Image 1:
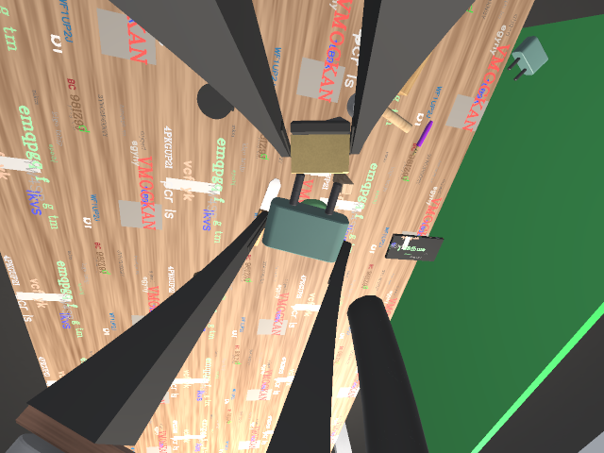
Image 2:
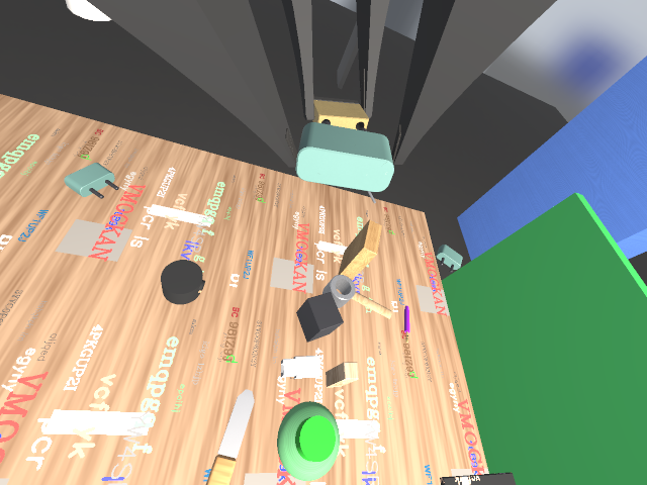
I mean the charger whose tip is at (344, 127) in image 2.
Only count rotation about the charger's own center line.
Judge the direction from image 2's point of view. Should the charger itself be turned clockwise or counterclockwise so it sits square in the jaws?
Counterclockwise
